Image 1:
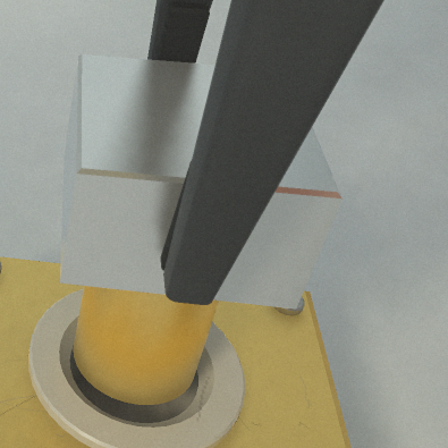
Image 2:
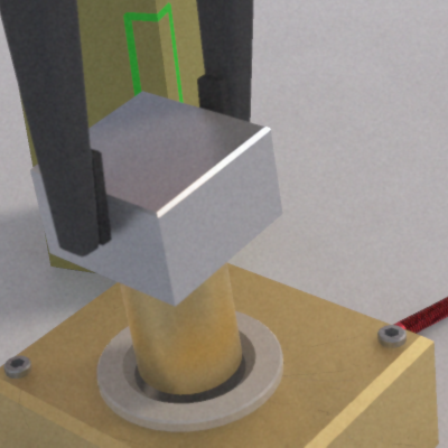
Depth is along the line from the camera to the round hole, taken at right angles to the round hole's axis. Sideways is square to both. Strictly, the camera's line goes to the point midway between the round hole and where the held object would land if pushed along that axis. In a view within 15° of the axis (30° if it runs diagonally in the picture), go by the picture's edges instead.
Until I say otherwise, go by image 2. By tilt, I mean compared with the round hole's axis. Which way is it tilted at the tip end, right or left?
right

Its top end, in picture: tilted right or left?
left

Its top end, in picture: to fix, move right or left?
right

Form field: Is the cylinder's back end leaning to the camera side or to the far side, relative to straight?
The back end leans 3° to the camera side.

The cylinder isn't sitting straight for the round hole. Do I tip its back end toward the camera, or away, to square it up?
Away
